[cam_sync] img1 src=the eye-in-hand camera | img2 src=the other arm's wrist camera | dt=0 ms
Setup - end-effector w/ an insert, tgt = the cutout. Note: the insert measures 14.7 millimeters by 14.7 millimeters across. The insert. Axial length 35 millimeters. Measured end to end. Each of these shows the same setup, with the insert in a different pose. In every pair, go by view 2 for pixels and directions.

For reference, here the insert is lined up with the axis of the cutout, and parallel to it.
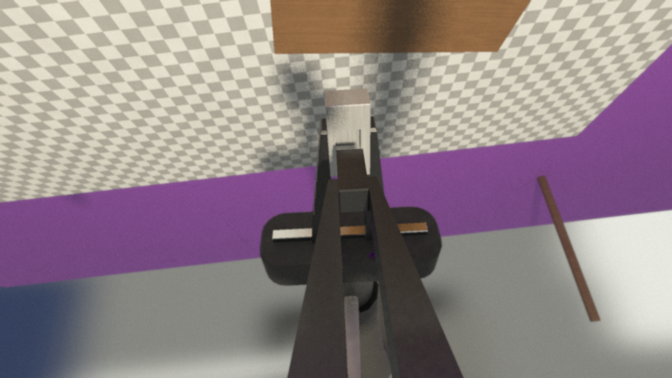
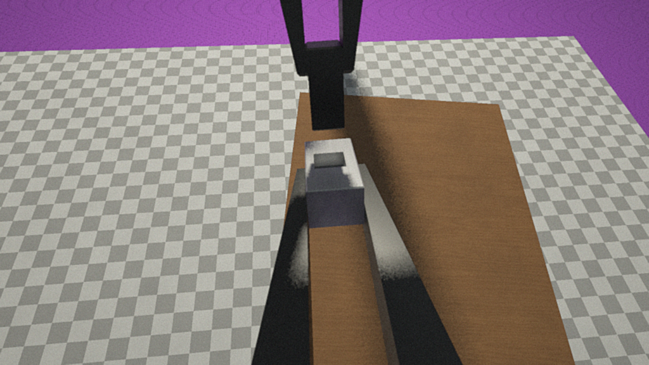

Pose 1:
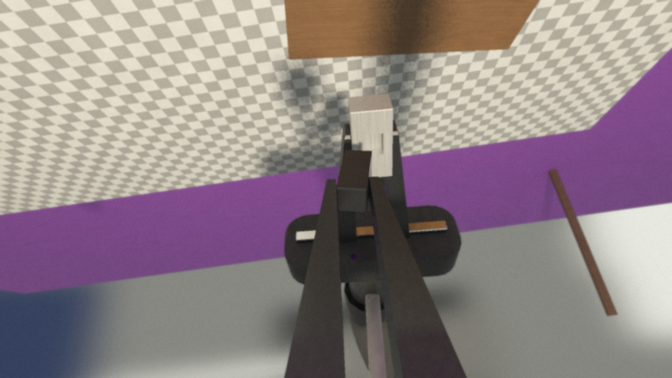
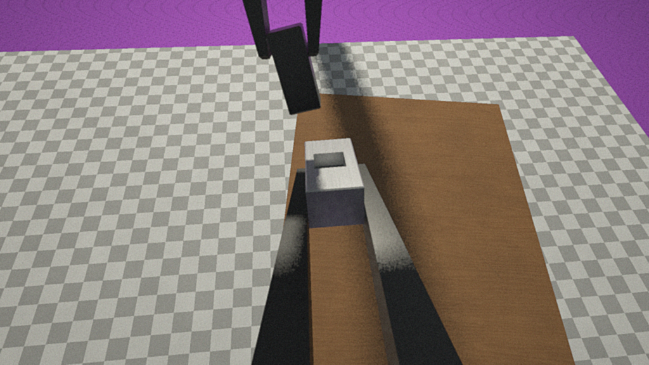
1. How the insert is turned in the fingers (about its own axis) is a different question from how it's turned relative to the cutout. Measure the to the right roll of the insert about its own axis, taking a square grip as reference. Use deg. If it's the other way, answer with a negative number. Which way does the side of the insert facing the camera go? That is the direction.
0

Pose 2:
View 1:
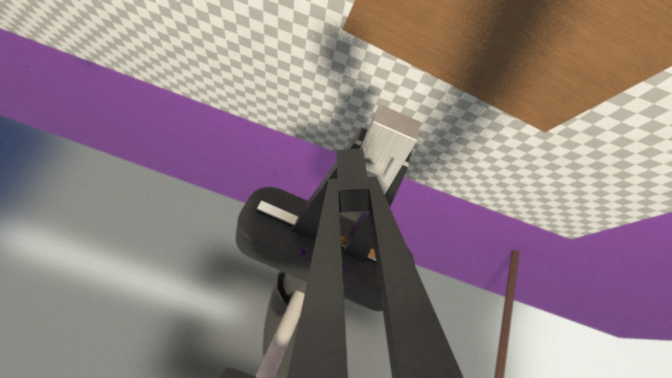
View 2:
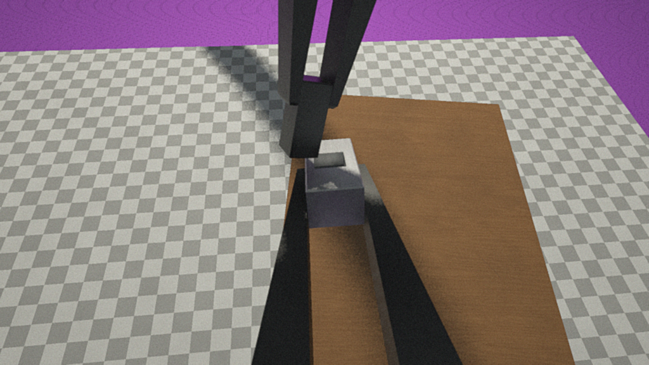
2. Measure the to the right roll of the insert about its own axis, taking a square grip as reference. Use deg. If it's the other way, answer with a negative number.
0
